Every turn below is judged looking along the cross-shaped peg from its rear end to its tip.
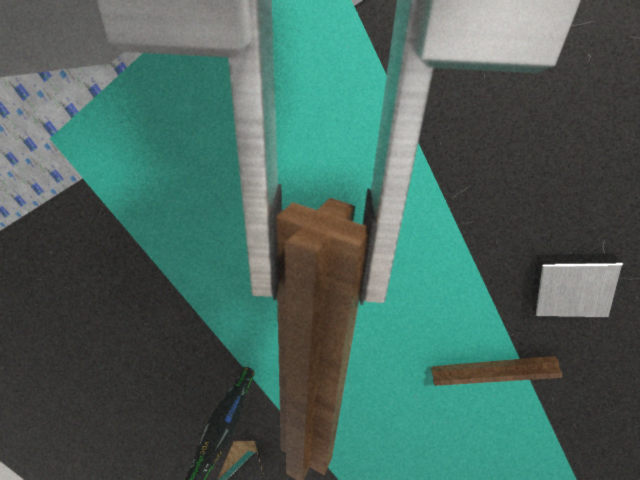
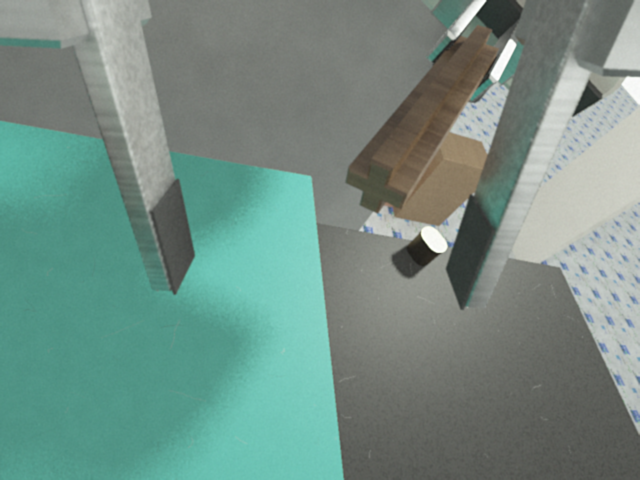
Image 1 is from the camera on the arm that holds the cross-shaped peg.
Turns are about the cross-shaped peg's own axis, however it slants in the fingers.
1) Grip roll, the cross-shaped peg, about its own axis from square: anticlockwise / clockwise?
clockwise

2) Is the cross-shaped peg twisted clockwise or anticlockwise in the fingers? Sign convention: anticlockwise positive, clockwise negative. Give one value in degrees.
-24.9
